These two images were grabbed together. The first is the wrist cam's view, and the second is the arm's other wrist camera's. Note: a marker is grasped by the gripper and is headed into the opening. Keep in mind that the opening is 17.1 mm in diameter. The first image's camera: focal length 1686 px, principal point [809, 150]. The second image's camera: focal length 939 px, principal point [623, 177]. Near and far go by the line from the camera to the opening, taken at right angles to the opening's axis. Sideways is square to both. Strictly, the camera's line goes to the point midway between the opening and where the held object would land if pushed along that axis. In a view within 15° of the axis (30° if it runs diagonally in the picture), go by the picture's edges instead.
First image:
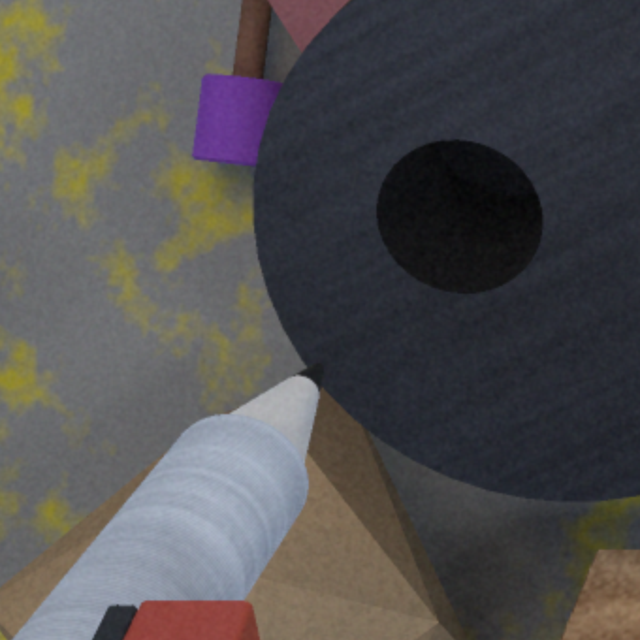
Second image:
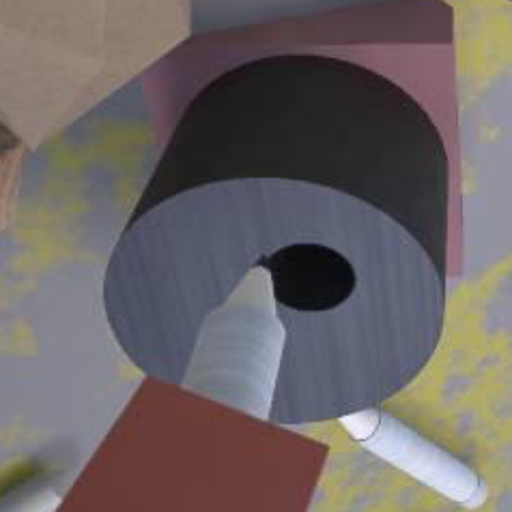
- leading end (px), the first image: [318, 368]
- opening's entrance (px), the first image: [459, 217]
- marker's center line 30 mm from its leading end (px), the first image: [193, 539]
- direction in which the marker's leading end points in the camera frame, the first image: [0.06, -0.34, 0.94]
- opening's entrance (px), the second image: [309, 278]
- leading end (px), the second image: [263, 258]
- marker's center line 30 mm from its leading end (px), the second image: [231, 377]
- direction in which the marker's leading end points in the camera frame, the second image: [-0.17, -0.50, 0.85]
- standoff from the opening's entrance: 13.2 mm
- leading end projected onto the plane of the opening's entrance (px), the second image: [276, 213]
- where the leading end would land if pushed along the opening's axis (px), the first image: [352, 310]
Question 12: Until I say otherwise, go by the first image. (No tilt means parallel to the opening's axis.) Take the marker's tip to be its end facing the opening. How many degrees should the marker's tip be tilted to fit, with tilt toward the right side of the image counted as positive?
-3°
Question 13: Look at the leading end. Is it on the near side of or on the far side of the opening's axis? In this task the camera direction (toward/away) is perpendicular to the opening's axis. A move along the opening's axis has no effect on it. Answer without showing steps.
far side
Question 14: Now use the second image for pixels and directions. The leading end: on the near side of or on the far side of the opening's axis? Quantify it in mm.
near side, 13.5 mm
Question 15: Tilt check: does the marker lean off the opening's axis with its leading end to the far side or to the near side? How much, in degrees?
far side, 3°
